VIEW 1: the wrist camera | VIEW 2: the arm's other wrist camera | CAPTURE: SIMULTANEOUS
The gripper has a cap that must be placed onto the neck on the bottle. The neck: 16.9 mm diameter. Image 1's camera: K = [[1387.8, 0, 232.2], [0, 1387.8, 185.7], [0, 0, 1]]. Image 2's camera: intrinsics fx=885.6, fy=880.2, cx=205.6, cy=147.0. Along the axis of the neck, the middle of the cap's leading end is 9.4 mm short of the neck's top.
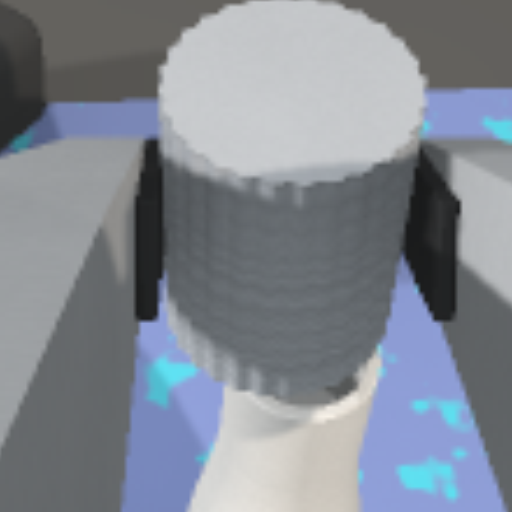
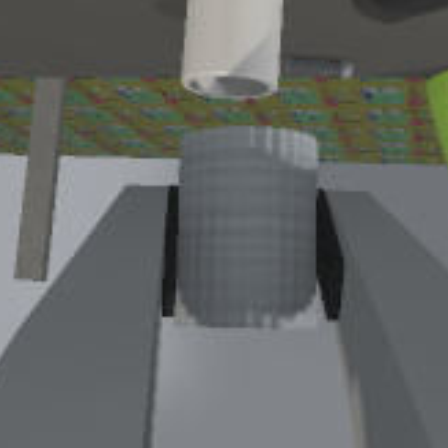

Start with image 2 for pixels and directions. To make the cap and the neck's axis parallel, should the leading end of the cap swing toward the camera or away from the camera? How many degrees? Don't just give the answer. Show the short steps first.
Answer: If it were straight, the cap would be seen about 78° from end-on
It's seen about 78° from end-on
Its rear end leans 78 - 78 = 0°
Answer: 0 deg
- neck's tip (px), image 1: (305,353)
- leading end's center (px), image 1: (277,302)
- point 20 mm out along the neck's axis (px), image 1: (326,239)
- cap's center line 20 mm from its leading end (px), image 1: (286,175)
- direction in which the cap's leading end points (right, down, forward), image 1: [-0.02, 0.66, 0.75]
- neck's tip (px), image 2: (229,87)
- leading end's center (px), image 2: (248,141)
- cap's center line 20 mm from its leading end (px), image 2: (246,256)
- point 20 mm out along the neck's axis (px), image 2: (221,199)
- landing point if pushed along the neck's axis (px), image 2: (251,88)
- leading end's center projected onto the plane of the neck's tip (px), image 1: (269,353)

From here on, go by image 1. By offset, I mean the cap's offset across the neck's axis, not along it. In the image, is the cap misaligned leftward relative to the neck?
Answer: Yes
